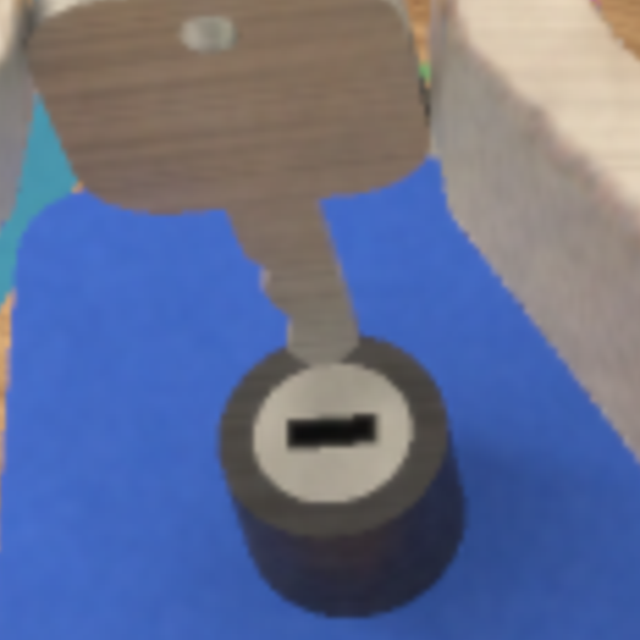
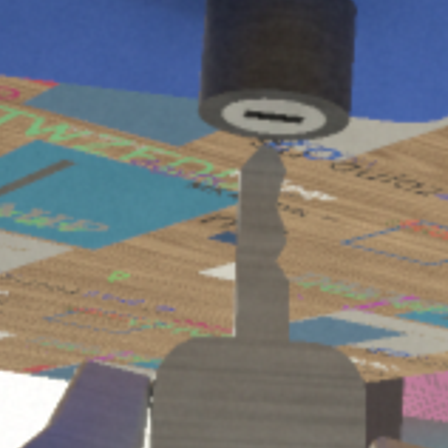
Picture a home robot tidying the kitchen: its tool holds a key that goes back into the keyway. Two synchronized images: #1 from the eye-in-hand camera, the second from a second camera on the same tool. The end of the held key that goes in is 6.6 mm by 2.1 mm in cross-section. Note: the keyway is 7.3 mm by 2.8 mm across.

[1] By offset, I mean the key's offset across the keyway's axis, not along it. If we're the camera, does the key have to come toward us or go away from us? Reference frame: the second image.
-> toward us
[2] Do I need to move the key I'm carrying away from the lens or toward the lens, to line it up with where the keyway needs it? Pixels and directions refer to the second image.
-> I need to move it toward the lens.
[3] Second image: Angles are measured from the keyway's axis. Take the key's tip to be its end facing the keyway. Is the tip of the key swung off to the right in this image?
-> No.
